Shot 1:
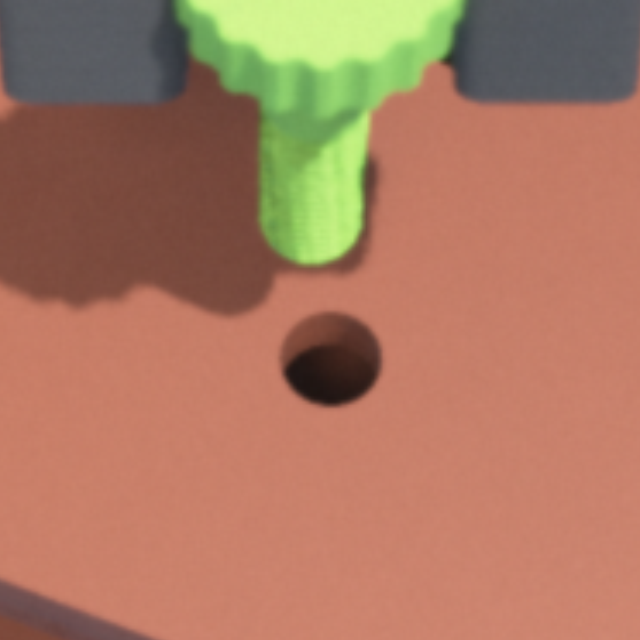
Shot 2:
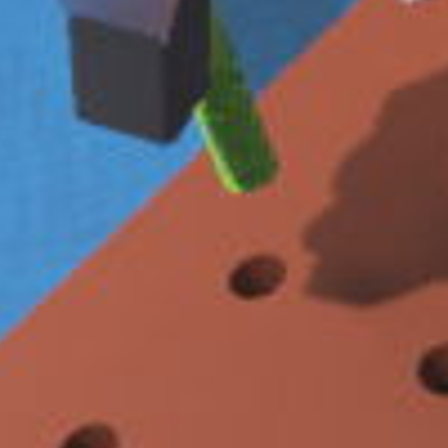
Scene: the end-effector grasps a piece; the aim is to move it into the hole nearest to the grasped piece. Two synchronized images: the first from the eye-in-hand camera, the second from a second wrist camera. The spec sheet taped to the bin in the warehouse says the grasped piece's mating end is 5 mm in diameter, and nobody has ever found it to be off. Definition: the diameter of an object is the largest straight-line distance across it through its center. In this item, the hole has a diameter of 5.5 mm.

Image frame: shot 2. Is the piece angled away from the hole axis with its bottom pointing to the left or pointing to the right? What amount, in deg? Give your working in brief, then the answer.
Bottom at (251, 174)
10 mm back along its center line: (215, 84)
If it were straight, that would be at (215, 84)
The difference has a component of 0.3 px to the right
At about 12.41 px/mm, that's 0.3 / 12.41 = 0.0 mm
Its upper end leans asin(0.0 / 10) = 0° that way
Final answer: 0°
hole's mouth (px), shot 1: (331, 358)
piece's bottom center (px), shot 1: (310, 220)
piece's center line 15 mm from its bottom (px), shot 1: (315, 76)
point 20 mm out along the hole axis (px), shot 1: (341, 195)
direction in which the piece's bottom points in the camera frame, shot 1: [-0.02, 0.46, 0.89]
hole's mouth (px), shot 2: (257, 276)
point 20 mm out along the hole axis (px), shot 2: (185, 108)
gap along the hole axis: 11.5 mm
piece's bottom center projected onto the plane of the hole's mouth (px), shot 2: (289, 267)
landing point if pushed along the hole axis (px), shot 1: (306, 311)
